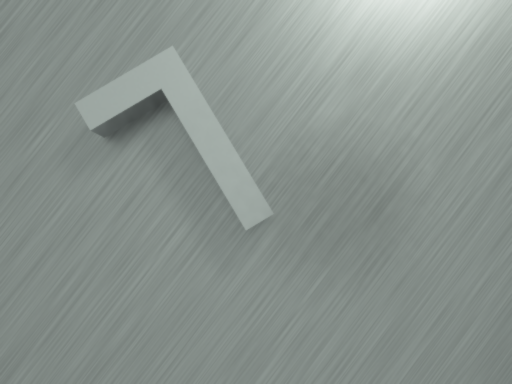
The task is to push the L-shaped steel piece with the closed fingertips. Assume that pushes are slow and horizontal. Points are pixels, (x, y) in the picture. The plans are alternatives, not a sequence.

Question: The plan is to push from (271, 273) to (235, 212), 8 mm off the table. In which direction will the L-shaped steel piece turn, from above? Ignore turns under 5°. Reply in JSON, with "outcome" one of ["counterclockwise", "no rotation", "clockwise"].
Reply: {"outcome": "no rotation"}

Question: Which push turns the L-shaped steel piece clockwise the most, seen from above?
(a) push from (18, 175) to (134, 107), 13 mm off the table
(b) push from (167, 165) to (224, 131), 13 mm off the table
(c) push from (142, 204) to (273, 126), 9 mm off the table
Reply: (a)

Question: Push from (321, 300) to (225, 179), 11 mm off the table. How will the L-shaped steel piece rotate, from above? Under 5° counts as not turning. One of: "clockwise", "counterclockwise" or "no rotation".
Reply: no rotation
